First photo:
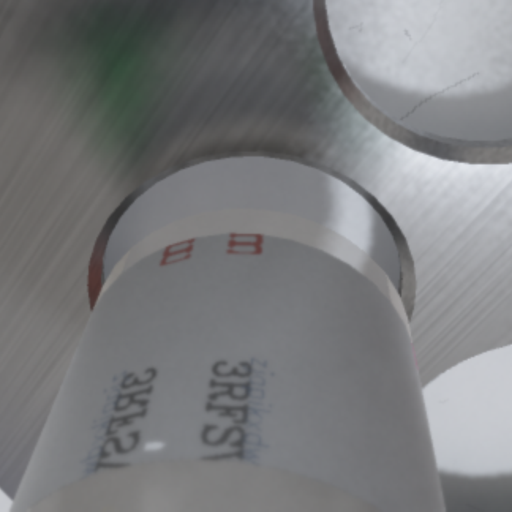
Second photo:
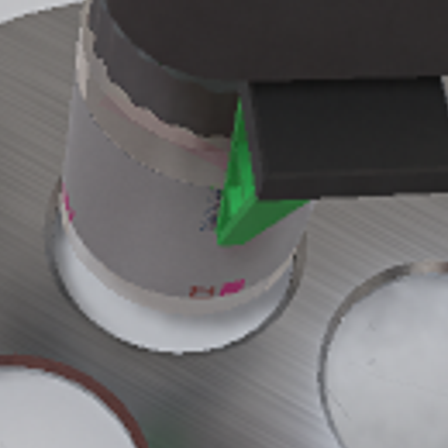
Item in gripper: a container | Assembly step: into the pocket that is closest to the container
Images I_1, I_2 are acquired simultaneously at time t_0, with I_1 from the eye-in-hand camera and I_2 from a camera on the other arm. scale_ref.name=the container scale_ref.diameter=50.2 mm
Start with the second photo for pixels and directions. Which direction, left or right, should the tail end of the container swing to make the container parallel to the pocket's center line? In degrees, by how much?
1 degree left

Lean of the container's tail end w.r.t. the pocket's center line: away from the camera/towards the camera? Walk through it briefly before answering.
Leading end at (180, 211)
30 mm back along its center line: (202, 127)
If it were straight, that would be at (198, 134)
The difference has a component of 8.2 px away from the camera
At about 4.46 px/mm, that's 8.2 / 4.46 = 1.8 mm
Its tail end leans asin(1.8 / 30) = 3° that way, so its leading end points towards the camera
So: away
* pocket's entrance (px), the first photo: (251, 296)
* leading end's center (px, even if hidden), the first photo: (250, 338)
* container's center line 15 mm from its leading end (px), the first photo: (243, 406)
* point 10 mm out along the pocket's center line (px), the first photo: (250, 335)
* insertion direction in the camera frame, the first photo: [0.02, -0.43, 0.90]
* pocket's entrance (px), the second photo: (176, 234)
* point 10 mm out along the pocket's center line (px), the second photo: (181, 212)
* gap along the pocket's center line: 10.2 mm
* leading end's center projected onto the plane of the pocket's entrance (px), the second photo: (175, 235)
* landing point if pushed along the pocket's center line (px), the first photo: (251, 298)

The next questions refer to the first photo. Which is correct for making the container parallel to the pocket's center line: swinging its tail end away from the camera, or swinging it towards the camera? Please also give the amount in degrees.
2 degrees away

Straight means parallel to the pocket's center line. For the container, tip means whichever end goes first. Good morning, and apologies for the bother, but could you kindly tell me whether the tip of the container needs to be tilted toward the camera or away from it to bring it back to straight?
Toward
